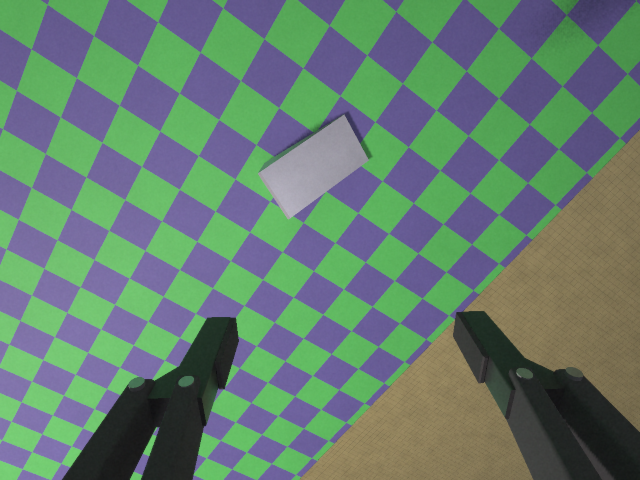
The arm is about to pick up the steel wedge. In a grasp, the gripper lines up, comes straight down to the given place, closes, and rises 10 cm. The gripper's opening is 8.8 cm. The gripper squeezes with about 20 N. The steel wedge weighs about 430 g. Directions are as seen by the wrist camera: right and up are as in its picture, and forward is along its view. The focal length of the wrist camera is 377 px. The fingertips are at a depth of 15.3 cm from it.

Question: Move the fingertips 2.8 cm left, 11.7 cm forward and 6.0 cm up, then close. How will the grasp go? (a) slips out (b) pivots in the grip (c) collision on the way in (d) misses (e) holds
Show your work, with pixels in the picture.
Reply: Open fingertips: (233, 206) and (356, 203)
Their height above the table: 3.2 cm
Way in: clear.
The fingers overlap it by 0.5 cm from their tips.
They meet a corner or a slope.
That's too steep for friction to hold.
Answer: a

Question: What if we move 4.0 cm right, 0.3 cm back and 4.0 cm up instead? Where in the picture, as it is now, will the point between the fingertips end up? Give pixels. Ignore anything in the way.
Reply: (446, 227)

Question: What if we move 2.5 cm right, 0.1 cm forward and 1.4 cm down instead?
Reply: (406, 361)
